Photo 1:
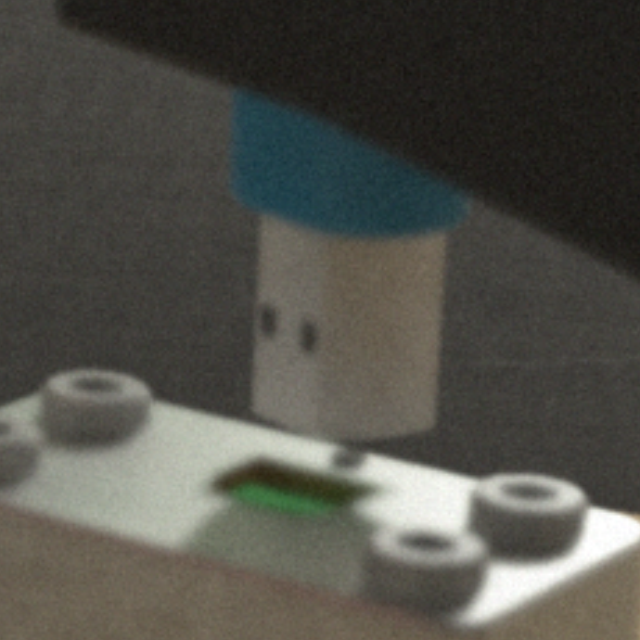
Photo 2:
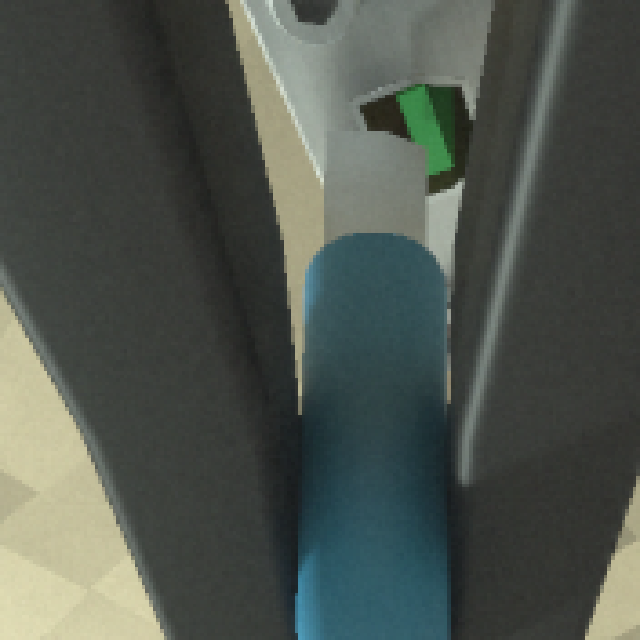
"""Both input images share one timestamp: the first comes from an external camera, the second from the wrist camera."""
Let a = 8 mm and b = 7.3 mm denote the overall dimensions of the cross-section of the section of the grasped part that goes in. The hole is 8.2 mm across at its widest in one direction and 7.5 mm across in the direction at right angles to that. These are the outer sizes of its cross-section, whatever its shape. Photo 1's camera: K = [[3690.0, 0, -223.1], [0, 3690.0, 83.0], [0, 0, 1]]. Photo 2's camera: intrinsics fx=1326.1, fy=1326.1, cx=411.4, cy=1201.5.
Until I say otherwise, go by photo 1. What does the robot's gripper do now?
Turn the grasped part 20° anticlockwise, as seen from its tail end. Shift the grasped part 0.2 cm to the left and 0.3 cm toward the viewer. Then push it straight in.
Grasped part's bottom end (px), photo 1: (335, 419)
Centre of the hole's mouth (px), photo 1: (287, 488)
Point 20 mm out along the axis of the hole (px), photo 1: (308, 134)
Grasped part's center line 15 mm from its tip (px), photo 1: (349, 156)
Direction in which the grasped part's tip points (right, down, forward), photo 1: [-0.02, 0.98, 0.22]
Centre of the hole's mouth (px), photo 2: (425, 140)
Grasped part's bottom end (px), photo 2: (377, 182)
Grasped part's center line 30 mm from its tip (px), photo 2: (374, 525)
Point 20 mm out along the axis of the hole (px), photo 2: (423, 360)
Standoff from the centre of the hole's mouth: 0.3 cm
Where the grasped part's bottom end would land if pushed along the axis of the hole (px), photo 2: (378, 148)
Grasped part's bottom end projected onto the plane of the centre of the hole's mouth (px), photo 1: (332, 476)
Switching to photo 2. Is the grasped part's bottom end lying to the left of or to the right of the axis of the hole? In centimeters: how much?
Left, 0.4 cm
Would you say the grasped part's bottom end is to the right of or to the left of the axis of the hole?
Left
